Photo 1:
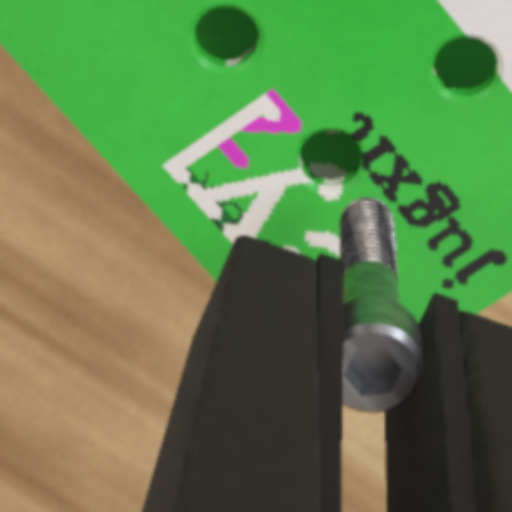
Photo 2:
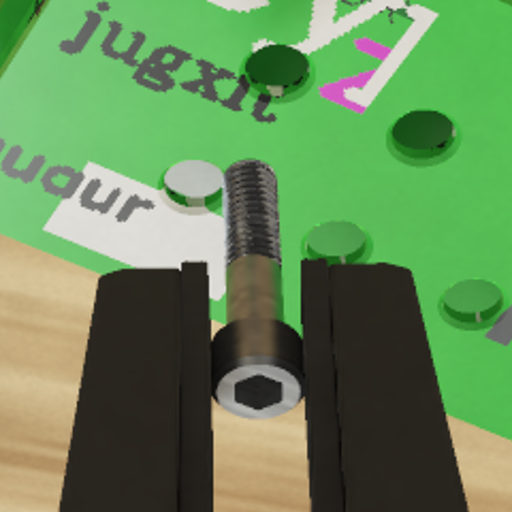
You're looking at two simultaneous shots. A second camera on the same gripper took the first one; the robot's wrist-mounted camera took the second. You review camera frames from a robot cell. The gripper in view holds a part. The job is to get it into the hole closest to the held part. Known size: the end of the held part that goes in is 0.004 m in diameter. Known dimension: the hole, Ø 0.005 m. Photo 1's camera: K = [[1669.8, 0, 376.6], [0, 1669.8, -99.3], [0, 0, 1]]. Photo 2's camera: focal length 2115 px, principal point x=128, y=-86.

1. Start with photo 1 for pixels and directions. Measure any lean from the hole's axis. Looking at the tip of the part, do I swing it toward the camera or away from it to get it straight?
Toward

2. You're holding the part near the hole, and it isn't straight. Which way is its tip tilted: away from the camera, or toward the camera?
away

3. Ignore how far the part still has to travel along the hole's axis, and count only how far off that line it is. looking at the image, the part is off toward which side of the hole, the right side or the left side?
the right side
